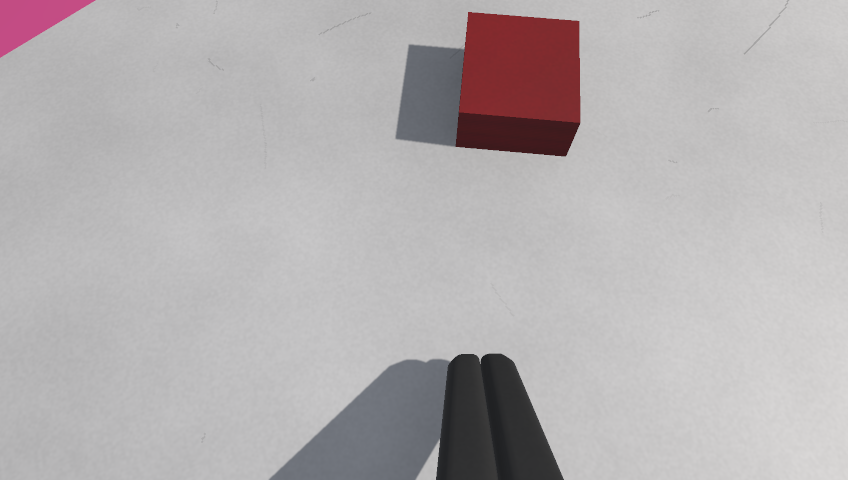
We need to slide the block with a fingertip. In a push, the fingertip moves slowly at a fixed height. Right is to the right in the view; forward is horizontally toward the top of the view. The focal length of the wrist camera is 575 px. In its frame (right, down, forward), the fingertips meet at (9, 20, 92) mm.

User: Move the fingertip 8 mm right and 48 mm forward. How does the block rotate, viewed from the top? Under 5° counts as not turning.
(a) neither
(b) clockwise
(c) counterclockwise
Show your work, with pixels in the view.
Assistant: The push goes from (479, 365) to (511, 120).
In the view, it goes mostly up.
The center of mass is at (517, 84).
The push's line passes through the center of mass.
Pushing up, through the center of mass, slides it with almost no turn.
Answer: a

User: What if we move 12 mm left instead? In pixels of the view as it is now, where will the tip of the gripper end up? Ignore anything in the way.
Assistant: (407, 365)

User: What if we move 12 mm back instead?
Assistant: (483, 445)
